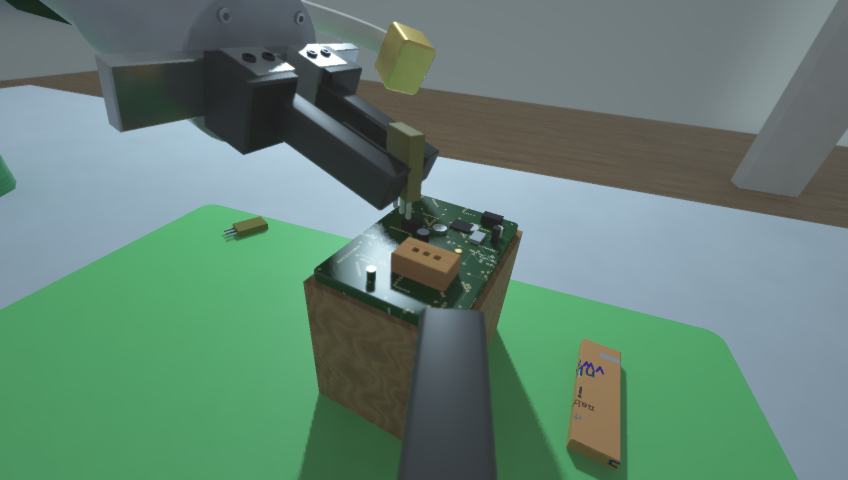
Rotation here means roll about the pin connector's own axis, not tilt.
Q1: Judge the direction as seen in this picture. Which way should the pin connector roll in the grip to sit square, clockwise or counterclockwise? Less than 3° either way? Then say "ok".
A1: Counterclockwise
